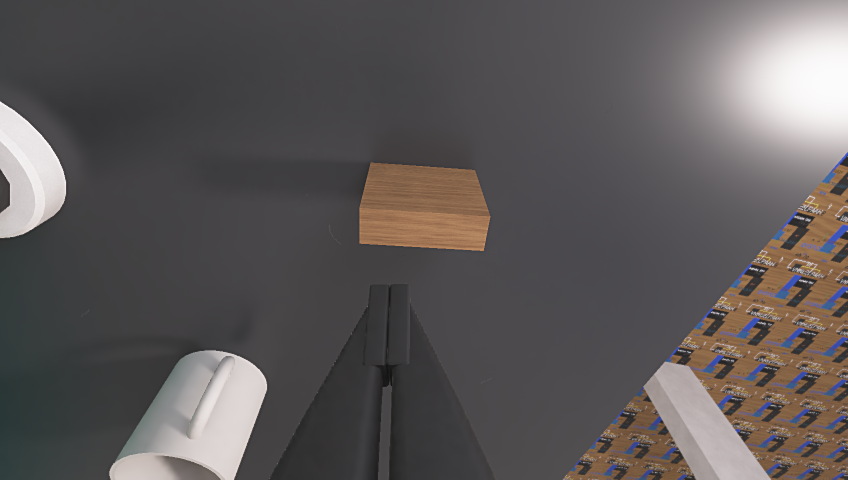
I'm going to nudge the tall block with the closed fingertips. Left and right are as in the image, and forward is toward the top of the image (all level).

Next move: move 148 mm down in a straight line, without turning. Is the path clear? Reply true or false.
false
